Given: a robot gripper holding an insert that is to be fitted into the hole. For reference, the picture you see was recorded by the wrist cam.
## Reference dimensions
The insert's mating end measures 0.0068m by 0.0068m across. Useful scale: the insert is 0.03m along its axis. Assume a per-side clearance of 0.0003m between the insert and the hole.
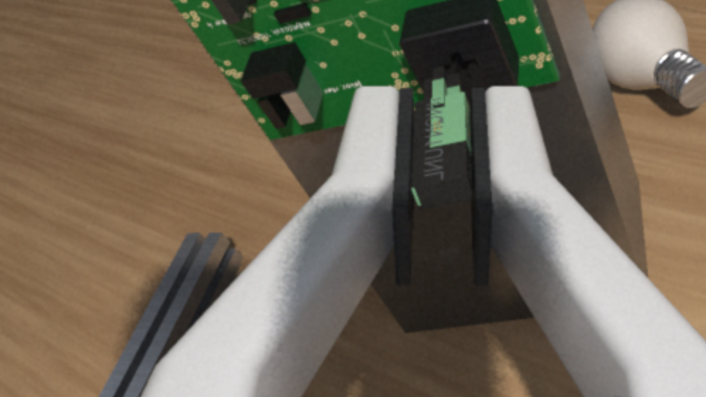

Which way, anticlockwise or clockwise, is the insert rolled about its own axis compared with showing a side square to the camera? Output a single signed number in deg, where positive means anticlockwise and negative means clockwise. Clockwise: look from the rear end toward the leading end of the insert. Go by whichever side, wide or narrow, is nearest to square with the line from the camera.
+15
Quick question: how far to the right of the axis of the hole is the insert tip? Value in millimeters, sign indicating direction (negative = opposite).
-2.7
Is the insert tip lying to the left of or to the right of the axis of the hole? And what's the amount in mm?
left, 2.7 mm
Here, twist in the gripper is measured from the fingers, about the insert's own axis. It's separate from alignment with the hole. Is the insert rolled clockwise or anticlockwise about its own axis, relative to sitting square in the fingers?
anticlockwise
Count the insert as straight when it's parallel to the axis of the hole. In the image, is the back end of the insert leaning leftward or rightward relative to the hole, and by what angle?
Rightward, 5°
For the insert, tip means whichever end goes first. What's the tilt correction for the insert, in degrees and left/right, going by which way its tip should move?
5° right
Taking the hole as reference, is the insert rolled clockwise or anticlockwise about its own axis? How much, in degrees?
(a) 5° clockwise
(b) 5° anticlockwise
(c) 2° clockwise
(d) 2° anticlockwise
a
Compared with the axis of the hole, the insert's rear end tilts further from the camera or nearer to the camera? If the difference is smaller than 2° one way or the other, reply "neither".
nearer
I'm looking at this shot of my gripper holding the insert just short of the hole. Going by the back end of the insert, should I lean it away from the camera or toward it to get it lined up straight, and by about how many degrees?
Away from the camera, 6°
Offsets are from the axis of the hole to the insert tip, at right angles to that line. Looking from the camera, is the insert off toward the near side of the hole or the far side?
Far side
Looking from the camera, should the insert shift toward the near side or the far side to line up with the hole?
Near side
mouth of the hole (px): (459, 67)
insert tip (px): (442, 80)
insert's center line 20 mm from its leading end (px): (443, 151)
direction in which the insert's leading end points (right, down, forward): [0.00, -0.64, 0.77]
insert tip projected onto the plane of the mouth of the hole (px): (443, 74)
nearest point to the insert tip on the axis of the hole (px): (458, 73)
